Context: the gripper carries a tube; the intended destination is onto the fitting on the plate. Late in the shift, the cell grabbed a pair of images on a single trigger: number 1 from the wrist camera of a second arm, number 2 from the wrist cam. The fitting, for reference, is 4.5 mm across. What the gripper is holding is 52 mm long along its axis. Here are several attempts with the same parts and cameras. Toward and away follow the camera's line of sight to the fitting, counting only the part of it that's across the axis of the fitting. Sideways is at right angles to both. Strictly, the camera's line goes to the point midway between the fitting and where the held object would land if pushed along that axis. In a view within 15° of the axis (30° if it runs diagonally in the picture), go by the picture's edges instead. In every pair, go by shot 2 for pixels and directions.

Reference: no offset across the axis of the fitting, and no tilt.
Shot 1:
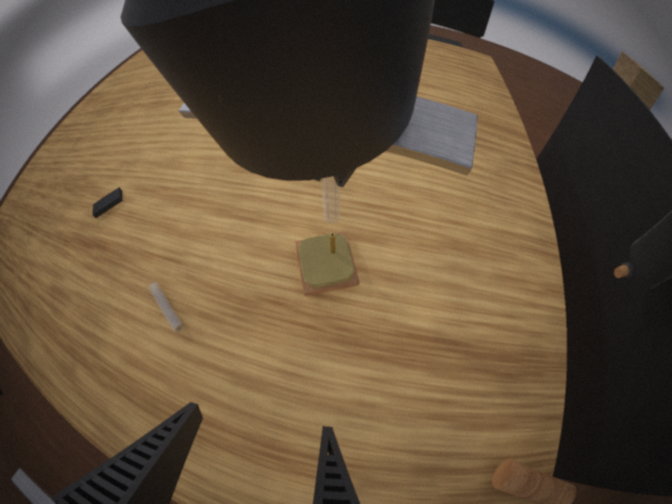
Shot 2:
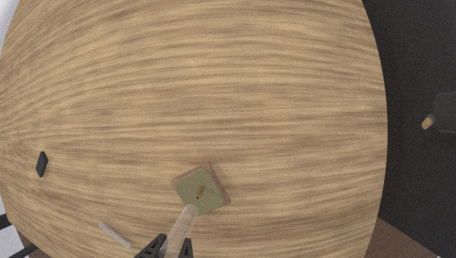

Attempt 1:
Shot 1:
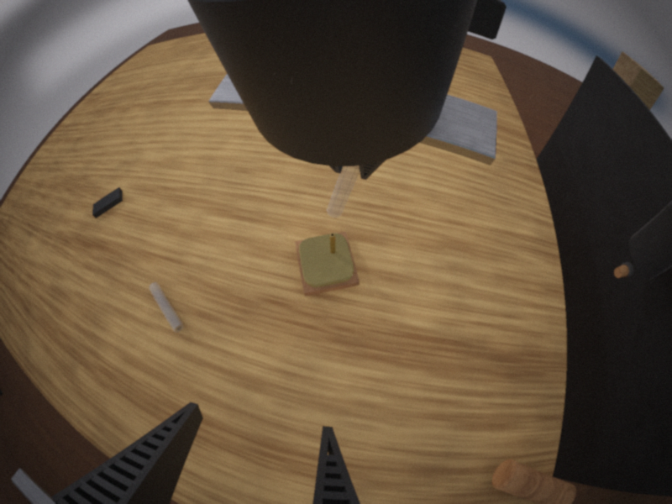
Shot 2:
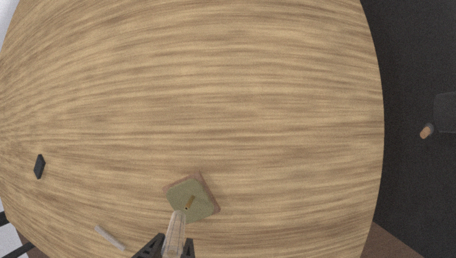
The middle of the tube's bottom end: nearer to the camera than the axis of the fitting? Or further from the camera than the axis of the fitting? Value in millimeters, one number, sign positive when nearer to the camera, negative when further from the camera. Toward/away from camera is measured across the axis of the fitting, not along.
4.0
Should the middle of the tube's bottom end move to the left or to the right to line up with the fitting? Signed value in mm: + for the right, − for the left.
2.0
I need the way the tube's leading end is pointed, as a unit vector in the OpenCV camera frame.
[-0.20, 0.13, 0.97]
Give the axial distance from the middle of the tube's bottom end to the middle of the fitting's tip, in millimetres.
22.6 mm

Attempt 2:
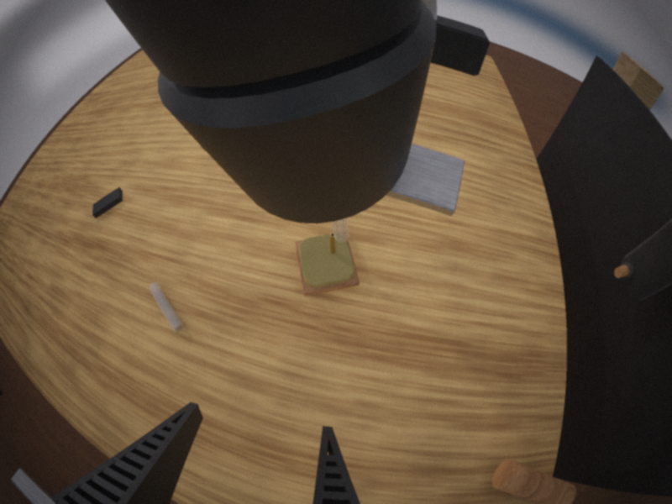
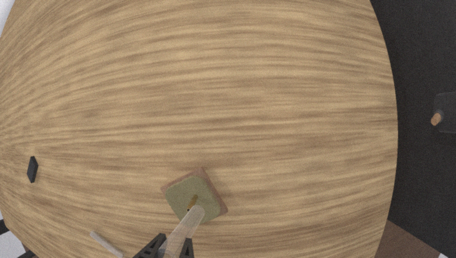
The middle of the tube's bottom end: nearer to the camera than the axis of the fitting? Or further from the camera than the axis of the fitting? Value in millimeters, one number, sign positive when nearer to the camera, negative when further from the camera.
3.1
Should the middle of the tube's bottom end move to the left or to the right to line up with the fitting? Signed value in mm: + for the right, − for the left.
-6.4
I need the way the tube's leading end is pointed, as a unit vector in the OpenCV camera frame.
[0.13, -0.01, 0.99]
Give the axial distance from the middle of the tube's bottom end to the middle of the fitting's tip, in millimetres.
0.7 mm

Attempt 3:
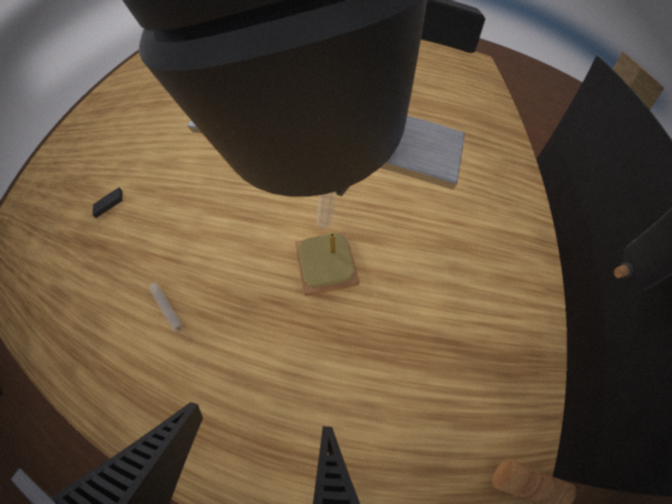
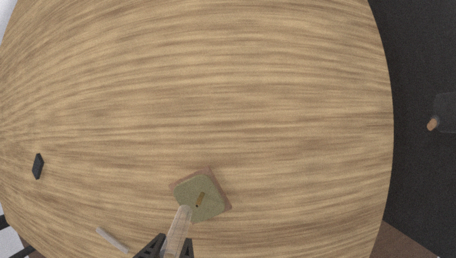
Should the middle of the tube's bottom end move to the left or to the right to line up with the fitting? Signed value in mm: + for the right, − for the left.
6.1
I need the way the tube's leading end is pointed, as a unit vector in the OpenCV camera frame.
[-0.08, 0.01, 1.00]
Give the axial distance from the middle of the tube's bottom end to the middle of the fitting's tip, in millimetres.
12.0 mm
